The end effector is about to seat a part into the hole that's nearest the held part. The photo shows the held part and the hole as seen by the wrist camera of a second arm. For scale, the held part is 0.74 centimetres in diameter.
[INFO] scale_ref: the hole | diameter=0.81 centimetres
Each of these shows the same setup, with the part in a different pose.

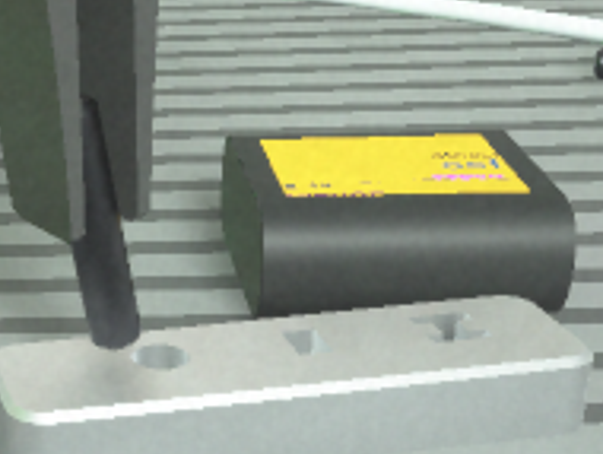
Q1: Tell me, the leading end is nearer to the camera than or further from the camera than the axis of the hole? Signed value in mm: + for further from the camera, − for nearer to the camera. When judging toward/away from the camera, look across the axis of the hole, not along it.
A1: 0.4

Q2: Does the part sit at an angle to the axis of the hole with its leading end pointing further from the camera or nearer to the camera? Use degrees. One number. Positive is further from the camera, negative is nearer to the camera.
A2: 7
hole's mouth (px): (160, 356)
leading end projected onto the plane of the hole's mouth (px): (117, 354)

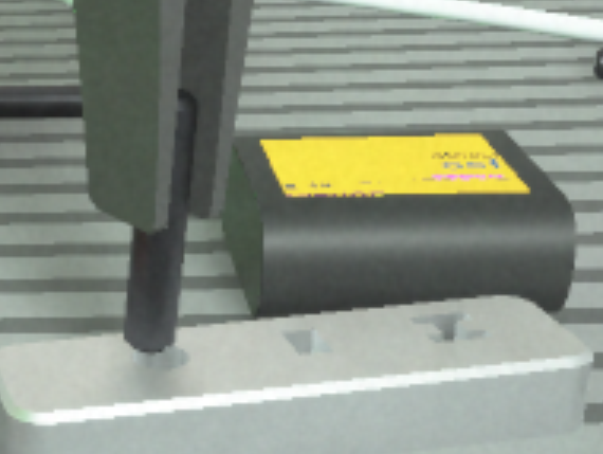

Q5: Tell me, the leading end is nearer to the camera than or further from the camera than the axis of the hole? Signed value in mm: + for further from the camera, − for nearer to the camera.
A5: 0.8

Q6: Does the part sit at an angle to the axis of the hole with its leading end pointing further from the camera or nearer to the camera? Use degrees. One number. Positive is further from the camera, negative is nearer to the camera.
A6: 2
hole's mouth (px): (160, 356)
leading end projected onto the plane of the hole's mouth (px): (148, 354)

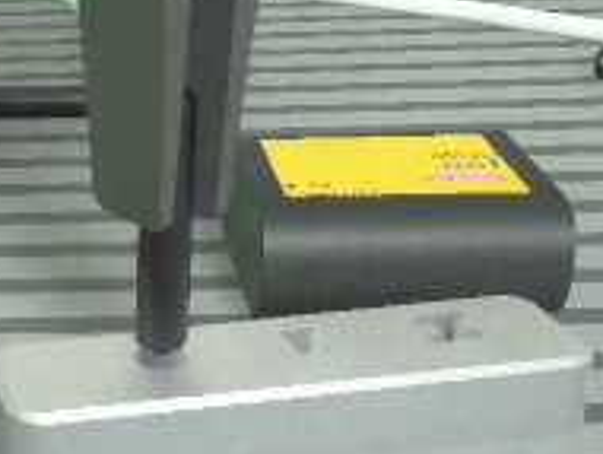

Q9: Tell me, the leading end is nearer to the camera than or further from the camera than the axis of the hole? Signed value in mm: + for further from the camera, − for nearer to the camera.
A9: 0.0

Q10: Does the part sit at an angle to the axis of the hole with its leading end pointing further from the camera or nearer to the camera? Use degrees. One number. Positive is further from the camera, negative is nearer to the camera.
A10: 0
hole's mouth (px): (160, 356)
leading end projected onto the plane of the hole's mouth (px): (160, 356)
